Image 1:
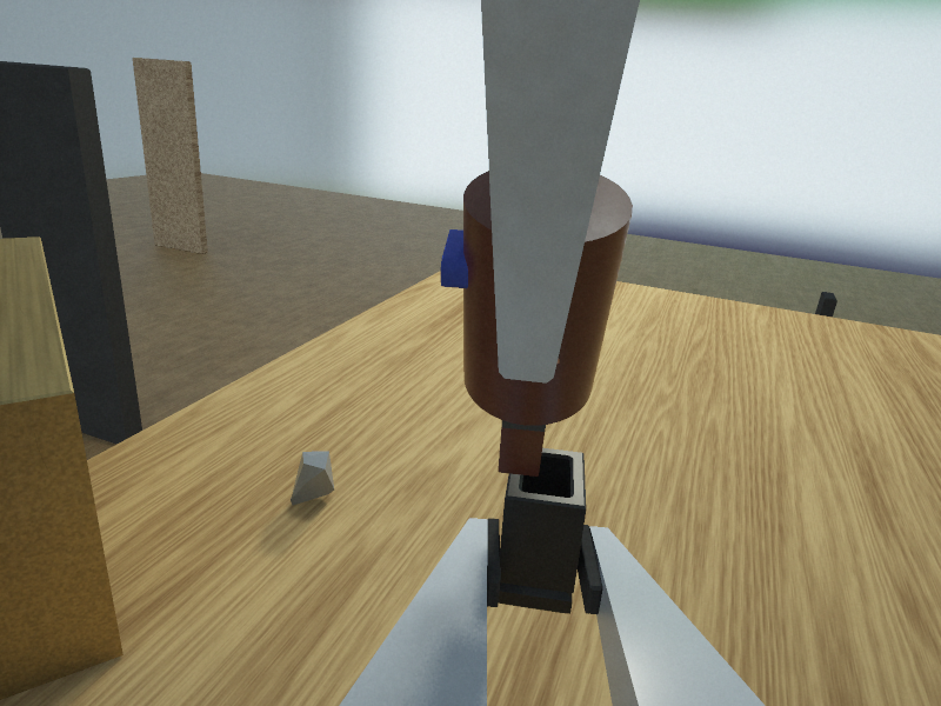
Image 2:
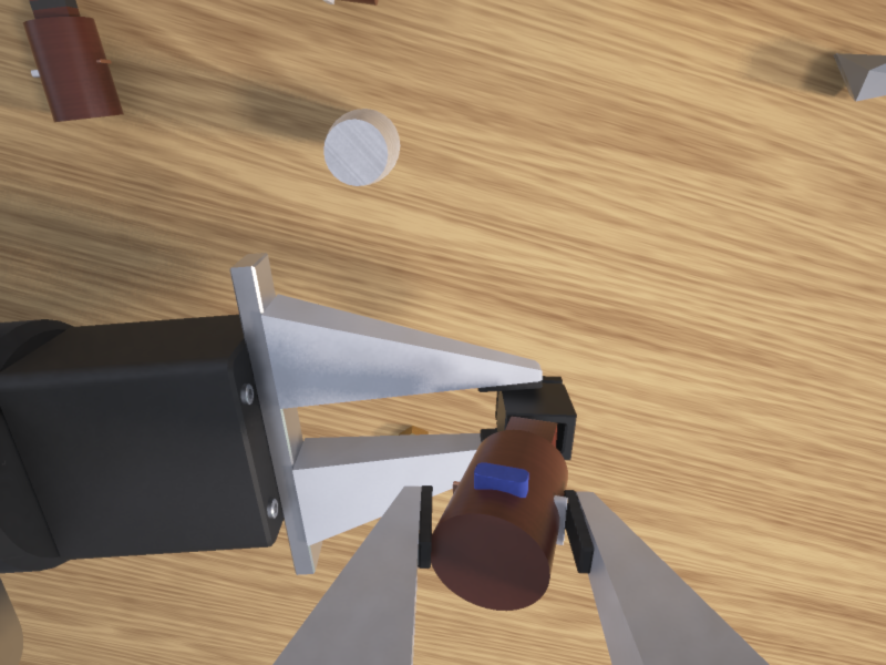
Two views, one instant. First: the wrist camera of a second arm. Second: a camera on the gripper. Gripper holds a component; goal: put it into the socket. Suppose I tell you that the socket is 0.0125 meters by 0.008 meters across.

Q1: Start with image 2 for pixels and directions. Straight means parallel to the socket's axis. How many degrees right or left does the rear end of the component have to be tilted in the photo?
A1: 17° right.

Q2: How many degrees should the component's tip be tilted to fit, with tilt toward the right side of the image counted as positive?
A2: -17°

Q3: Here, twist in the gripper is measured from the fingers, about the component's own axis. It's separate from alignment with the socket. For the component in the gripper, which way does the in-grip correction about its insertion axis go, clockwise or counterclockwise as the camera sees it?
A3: clockwise

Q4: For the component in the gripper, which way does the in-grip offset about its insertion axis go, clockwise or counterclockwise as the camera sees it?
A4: counterclockwise

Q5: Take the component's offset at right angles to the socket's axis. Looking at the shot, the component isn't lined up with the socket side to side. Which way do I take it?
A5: Right

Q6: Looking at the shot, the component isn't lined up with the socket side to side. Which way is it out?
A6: Left

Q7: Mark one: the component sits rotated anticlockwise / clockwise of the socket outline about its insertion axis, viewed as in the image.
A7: anticlockwise

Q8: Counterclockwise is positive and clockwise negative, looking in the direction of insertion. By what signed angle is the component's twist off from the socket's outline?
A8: +3°

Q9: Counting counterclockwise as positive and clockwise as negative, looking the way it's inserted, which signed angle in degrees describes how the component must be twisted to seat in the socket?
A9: -3°

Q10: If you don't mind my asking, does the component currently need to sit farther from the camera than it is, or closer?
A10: farther

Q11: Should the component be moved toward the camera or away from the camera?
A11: away from the camera

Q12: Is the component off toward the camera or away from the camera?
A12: toward the camera
